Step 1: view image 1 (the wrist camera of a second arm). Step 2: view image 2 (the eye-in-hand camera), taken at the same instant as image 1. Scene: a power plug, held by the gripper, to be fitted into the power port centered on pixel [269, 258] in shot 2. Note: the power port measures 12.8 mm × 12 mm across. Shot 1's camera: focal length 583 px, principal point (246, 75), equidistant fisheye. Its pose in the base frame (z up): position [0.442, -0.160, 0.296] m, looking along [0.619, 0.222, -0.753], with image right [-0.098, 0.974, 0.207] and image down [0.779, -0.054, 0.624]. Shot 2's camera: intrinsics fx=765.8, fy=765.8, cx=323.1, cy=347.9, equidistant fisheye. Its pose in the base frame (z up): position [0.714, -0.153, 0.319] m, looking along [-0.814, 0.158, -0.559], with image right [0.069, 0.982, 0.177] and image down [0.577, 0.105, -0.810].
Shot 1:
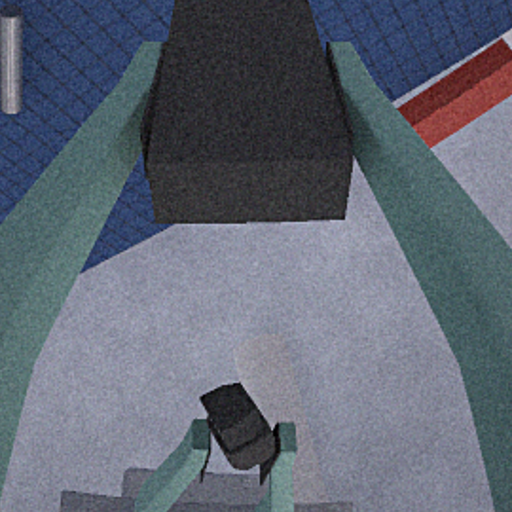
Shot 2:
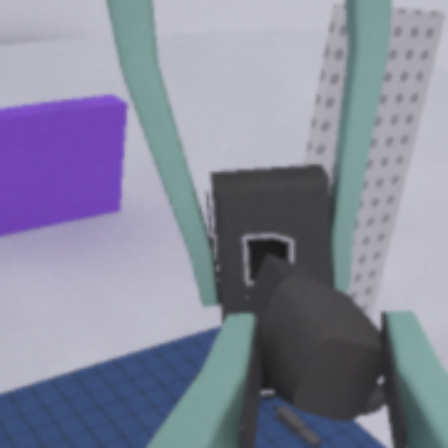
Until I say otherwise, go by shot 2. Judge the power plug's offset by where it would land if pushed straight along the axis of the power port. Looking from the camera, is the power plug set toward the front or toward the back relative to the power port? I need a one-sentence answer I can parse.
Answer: It is set toward the front.

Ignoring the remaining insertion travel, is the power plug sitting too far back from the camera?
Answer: No.

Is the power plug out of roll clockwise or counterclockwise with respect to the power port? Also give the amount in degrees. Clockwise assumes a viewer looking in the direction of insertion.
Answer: clockwise, 27°

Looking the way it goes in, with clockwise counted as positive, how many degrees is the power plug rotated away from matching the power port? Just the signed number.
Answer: +27
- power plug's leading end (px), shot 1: (228, 404)
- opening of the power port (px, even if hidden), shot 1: (238, 152)
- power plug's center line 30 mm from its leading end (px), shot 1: (246, 444)
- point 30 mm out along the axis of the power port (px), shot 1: (239, 250)
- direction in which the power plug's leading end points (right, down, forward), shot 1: [-0.16, -0.84, -0.53]
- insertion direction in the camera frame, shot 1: [0.00, -0.85, -0.53]
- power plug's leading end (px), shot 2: (280, 293)
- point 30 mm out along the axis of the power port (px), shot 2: (280, 303)
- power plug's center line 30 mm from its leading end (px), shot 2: (333, 369)
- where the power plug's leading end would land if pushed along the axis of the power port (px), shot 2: (252, 188)
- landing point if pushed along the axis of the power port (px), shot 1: (220, 227)
